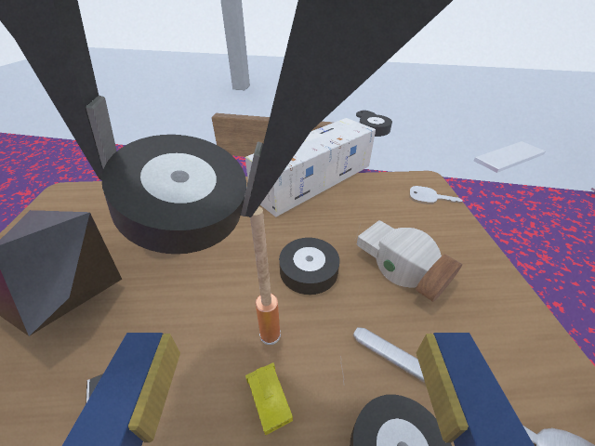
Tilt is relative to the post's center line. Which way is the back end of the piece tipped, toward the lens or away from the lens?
Toward the lens
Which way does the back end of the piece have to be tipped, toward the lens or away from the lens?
Away from the lens
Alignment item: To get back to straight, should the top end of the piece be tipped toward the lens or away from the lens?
The top end should be tipped 14° away from the lens.
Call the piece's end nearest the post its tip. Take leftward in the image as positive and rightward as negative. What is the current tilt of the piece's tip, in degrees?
12°
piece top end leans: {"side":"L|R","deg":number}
{"side":"R","deg":12}
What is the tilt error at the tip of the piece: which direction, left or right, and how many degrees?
Left, 12°
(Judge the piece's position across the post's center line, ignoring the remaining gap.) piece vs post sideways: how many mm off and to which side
28 mm, left
